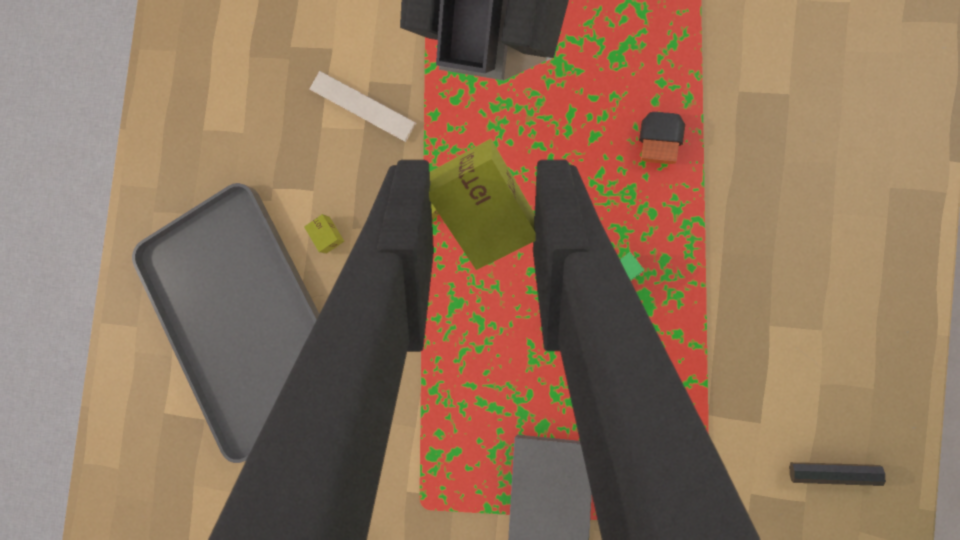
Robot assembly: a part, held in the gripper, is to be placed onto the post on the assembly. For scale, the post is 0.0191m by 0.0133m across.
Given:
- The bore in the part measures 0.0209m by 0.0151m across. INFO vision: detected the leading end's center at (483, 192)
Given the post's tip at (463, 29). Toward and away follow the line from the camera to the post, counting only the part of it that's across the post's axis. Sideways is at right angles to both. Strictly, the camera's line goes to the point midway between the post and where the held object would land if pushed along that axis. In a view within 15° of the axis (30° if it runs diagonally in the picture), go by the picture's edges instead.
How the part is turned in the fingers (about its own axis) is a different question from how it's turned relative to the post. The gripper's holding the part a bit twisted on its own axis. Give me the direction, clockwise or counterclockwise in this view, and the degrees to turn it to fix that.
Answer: Clockwise, 30°
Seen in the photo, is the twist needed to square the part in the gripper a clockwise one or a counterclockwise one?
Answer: It's a clockwise twist.
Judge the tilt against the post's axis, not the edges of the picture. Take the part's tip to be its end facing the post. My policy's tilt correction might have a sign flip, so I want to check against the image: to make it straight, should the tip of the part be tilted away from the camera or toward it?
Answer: The tip should be tilted toward the camera.
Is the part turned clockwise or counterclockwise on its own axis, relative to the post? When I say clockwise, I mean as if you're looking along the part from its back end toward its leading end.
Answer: Counterclockwise
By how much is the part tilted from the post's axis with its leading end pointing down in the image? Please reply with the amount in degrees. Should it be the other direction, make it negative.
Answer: -14
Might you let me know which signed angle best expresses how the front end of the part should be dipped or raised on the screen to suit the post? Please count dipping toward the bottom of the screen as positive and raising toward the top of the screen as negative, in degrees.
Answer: +14°
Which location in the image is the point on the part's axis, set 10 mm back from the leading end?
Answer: (483, 209)
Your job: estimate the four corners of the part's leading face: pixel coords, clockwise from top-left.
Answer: (430, 171), (490, 138), (534, 213), (476, 243)
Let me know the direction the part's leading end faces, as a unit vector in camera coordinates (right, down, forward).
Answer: [-0.01, -0.49, 0.87]
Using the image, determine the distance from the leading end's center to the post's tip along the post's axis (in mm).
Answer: 11.8 mm
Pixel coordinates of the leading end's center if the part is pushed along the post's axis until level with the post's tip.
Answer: (496, 180)
